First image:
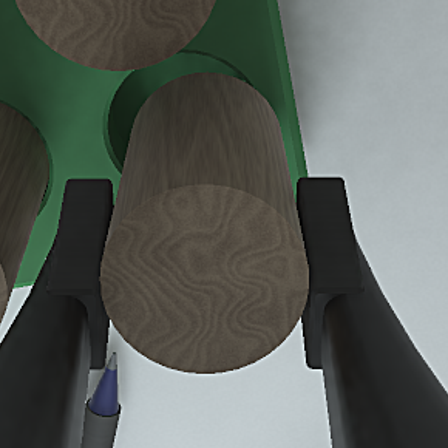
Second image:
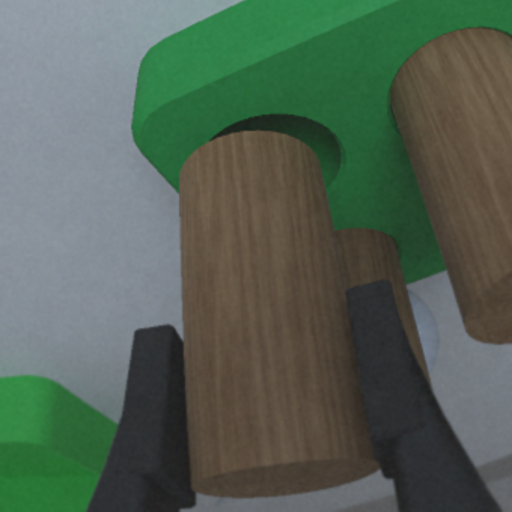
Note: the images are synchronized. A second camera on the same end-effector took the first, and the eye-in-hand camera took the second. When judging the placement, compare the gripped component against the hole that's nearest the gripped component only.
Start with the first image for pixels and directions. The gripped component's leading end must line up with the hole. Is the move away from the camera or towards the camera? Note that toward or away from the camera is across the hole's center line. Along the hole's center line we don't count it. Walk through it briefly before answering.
The first image: tip at x=206, y=146, hole at x=184, y=128
The second image: tip at x=250, y=179, hole at x=272, y=170
Let g be the gap along the axis, d the offset away from the first image's camera, and s the offset to the right in the first image
s ≈ 3.8 mm
In the first image it looks 2.8 mm out along the axis: 0.36 g + 0.93 d - 0.03 s = 2.8
In the second image it looks 1.3 mm out along the axis: 0.73 g - 0.67 d + 0.1 s = 1.3
Solving: g = 3.1 mm, d = 2.0 mm
Final answer: Towards
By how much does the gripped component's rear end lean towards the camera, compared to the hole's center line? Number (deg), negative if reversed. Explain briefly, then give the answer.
If it were straight, the gripped component would be seen about 22° from end-on
It's seen about 18° from end-on
Its rear end leans 22 - 18 = 4° towards the camera, so its tip points away from the camera
Final answer: 4
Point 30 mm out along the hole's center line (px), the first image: x=180, y=202
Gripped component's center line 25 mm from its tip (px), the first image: x=205, y=200
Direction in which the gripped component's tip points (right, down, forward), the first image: [0.02, -0.37, 0.93]
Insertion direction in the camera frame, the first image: [0.01, -0.43, 0.90]
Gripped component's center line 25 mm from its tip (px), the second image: x=265, y=304
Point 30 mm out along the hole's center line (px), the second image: x=289, y=312
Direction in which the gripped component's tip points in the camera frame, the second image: [-0.11, -0.69, 0.71]
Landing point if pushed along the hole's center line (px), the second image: x=249, y=167
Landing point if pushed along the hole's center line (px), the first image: x=206, y=139
